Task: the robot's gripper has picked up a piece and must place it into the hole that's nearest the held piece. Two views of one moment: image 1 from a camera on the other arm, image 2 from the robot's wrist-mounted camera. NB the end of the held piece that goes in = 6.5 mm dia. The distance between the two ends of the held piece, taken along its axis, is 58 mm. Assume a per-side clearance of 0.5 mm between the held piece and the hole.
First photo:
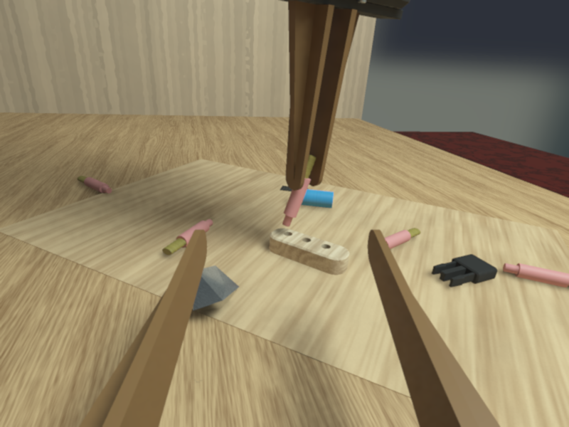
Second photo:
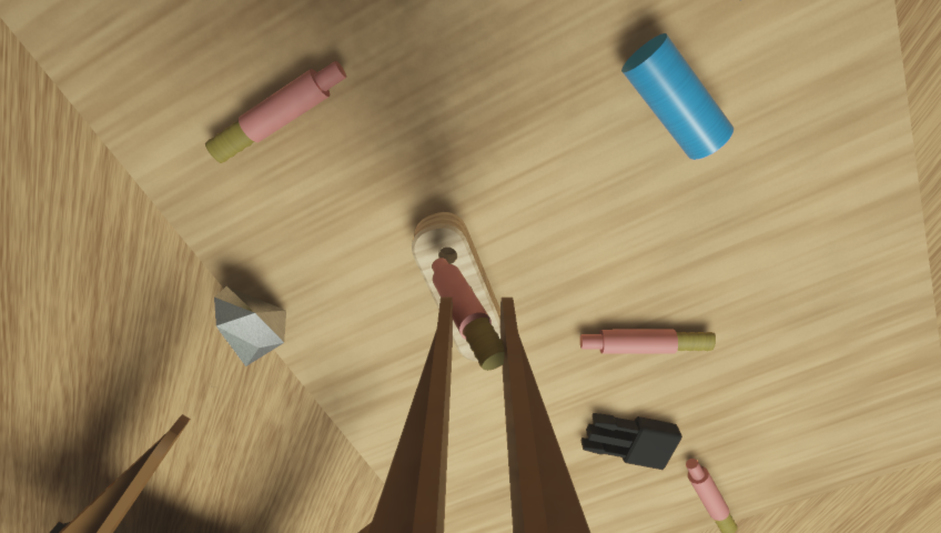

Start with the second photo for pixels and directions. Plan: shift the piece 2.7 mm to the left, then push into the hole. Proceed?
Not yet. That move goes the wrong way. Tilt the piece's back end 19 degrees to the left, pivoting on its tip. Move the piece 2.7 mm to the right. Then guide it straight in.
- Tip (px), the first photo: (285, 225)
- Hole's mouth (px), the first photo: (288, 233)
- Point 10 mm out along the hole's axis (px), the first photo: (288, 222)
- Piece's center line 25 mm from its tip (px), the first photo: (296, 196)
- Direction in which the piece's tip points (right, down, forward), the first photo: [-0.35, 0.91, 0.24]
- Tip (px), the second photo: (439, 265)
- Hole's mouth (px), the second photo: (447, 255)
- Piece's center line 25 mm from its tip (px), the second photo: (460, 300)
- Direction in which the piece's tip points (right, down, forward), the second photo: [-0.33, -0.48, 0.81]
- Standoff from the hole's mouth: 8.5 mm
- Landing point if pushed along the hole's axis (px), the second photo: (440, 255)
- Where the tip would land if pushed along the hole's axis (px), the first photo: (285, 234)
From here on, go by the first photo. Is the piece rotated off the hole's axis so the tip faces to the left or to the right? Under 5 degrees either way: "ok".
Left
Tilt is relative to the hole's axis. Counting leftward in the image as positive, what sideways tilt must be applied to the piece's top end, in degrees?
17°
